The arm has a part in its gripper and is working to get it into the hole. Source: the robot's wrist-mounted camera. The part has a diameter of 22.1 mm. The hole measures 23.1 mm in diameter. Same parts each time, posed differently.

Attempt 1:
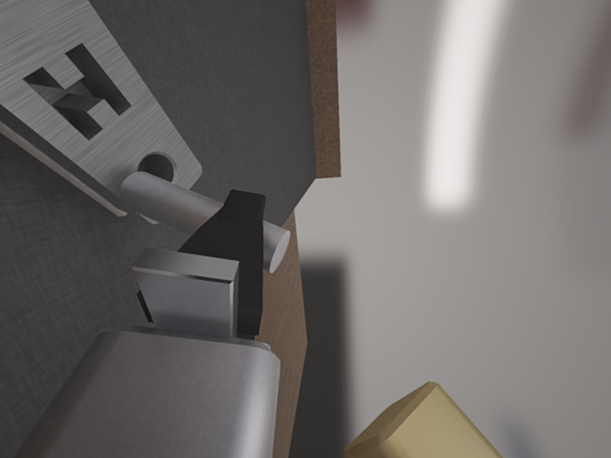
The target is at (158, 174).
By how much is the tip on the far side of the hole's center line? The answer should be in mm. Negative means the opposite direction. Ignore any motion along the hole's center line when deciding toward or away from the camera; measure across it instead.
-11.9

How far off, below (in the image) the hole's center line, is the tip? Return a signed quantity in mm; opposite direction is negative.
12.8

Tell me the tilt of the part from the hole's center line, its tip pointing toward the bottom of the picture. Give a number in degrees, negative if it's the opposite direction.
-3

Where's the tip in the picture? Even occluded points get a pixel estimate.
(138, 191)

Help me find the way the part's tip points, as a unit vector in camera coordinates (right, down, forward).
[-0.91, -0.37, 0.18]

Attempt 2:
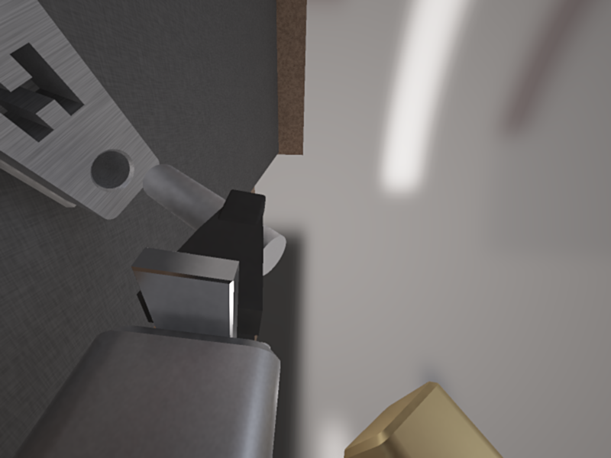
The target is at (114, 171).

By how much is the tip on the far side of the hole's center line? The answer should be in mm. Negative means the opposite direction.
4.5

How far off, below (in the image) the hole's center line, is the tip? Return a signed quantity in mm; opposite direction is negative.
-5.1

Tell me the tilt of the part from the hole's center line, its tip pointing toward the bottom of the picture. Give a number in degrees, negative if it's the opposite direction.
-9

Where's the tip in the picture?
(162, 181)

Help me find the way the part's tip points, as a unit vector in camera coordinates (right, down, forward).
[-0.80, -0.48, 0.36]

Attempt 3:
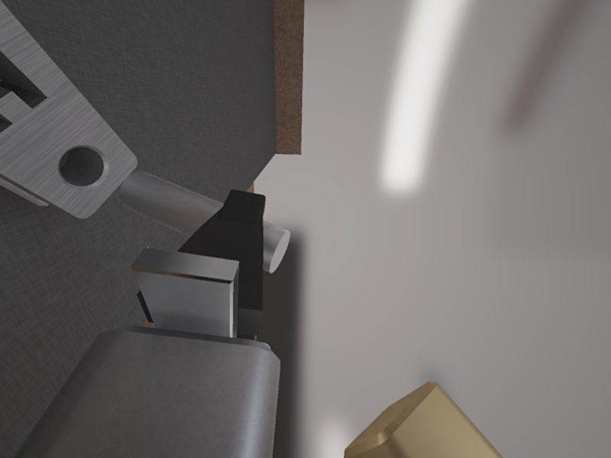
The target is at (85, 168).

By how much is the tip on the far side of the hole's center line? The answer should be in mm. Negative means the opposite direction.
0.0

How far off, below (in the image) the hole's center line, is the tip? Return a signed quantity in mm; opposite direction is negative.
0.0

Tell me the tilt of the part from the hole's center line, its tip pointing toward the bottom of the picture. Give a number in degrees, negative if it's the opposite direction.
0

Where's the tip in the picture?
(138, 191)

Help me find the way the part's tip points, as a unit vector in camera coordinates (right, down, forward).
[-0.91, -0.37, 0.18]

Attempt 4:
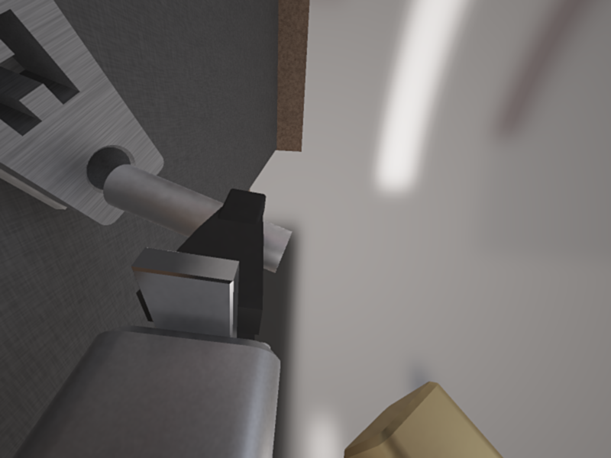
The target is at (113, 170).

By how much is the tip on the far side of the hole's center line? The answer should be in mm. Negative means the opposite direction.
-3.3

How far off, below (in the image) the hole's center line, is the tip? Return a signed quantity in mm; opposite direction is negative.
4.9

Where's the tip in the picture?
(122, 185)

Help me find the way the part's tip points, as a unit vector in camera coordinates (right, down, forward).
[-0.92, -0.38, -0.02]
